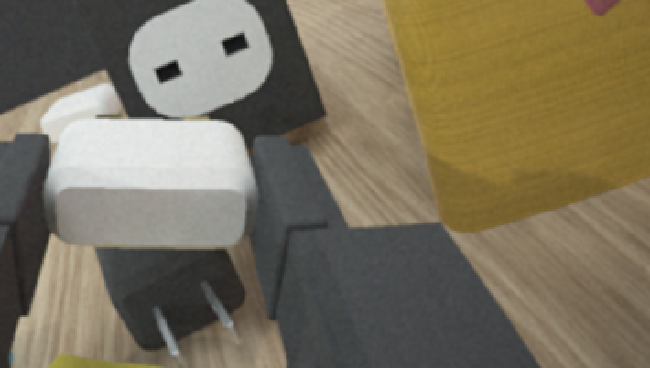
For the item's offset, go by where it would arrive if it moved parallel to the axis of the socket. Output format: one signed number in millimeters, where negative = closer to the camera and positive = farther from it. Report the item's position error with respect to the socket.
5.8
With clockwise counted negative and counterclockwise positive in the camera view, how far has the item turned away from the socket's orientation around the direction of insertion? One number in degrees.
-24.2°
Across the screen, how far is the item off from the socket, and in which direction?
16.2 mm to the left
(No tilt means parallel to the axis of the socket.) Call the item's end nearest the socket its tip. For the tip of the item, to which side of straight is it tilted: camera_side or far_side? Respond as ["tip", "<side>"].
["tip", "camera_side"]
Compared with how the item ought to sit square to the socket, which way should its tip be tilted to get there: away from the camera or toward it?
Away from the camera
